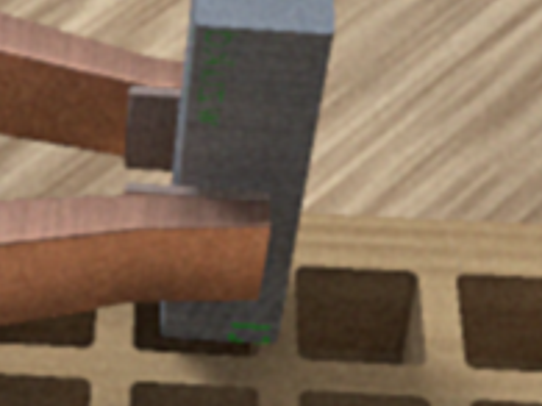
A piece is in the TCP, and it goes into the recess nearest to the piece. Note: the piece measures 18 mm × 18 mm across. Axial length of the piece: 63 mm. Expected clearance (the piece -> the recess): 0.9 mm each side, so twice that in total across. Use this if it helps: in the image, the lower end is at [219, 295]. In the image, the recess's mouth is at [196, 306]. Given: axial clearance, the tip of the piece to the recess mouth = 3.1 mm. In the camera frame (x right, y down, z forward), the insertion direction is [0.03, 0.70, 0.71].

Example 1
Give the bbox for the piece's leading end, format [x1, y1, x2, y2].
[160, 248, 278, 344]
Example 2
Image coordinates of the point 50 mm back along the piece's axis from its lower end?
[253, 59]
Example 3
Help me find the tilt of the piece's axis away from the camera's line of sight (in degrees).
40.8°
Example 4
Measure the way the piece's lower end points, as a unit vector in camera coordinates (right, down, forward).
[-0.01, 0.69, 0.72]
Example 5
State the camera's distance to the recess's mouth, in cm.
29.4 cm
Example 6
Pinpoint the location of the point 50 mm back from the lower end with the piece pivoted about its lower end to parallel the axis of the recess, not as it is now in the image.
[241, 55]
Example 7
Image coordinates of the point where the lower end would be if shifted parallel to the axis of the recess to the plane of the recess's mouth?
[218, 308]
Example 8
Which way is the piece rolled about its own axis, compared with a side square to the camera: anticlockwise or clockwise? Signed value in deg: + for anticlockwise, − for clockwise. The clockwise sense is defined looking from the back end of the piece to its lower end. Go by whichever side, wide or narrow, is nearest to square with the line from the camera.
5.8
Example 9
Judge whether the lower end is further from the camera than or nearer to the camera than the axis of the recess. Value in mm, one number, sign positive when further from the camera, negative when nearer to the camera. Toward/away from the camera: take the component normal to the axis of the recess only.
0.0
